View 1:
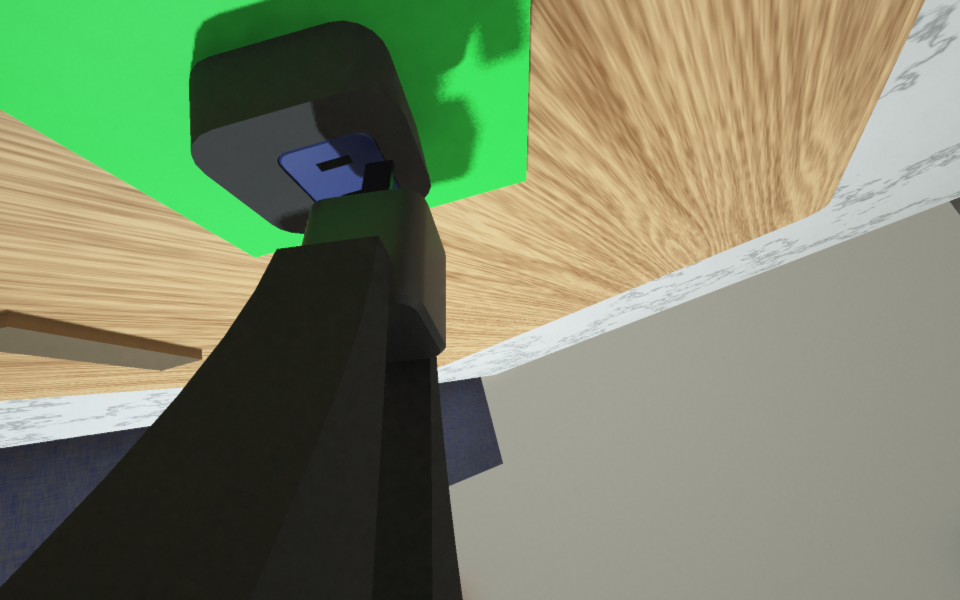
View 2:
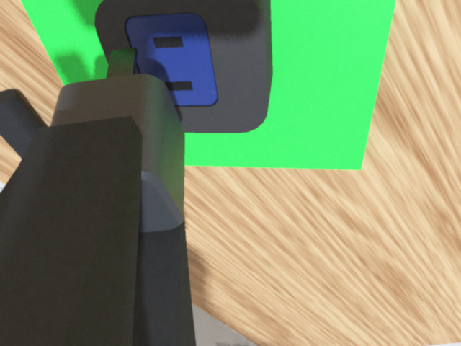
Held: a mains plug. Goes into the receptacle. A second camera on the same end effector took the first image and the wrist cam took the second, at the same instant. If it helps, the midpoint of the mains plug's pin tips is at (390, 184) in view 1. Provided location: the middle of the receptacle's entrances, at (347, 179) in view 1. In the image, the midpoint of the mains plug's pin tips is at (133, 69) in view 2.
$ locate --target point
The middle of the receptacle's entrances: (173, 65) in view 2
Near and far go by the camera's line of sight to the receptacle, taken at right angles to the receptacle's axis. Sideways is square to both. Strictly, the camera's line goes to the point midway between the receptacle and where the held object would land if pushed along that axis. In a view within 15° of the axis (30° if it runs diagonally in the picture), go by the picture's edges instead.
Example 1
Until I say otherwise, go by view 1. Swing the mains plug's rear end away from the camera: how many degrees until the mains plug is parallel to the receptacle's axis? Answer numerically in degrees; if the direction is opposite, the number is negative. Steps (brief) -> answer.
Tip at (390, 184)
10 mm back along its center line: (386, 215)
If it were straight, that would be at (397, 220)
The difference has a component of 4.5 px nearer to the camera
At about 2.37 px/mm, that's 4.5 / 2.37 = 1.9 mm
Its rear end leans asin(1.9 / 10) = 11° that way, so its tip points further from the camera
=> 11

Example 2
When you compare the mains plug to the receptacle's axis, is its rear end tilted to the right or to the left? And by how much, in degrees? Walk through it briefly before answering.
Tip at (390, 184)
10 mm back along its center line: (386, 215)
If it were straight, that would be at (397, 220)
The difference has a component of 10.3 px to the left
At about 4.42 px/mm, that's 10.3 / 4.42 = 2.3 mm
Its rear end leans asin(2.3 / 10) = 13° that way, so its tip points to the right
=> left, 13 deg

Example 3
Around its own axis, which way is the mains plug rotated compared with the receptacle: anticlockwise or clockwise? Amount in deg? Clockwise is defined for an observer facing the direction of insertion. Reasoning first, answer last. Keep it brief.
Across its tip, its midline runs from (377, 186) to (402, 182)
Matched to the receptacle, that would run from (377, 186) to (402, 182)
So it's rolled about 0°
=> 0 deg

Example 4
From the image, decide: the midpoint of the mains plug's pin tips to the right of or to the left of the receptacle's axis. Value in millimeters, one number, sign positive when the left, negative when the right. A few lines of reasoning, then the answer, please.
Tip at (390, 184), receptacle at (347, 179)
Gap along the axis ≈ 3.8 mm
Pushed straight in, it lands at (387, 171)
Its miss has a component of 41.0 px to the right
Scale that way ≈ 4.24 px/mm
Offset = 41.0 / 4.24 = 9.7 mm
=> -9.7
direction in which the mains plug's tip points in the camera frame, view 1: [-0.05, -0.85, 0.52]
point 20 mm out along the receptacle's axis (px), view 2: (150, 108)
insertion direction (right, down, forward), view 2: [0.15, -0.71, 0.69]
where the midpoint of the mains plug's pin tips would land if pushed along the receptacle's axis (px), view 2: (138, 62)
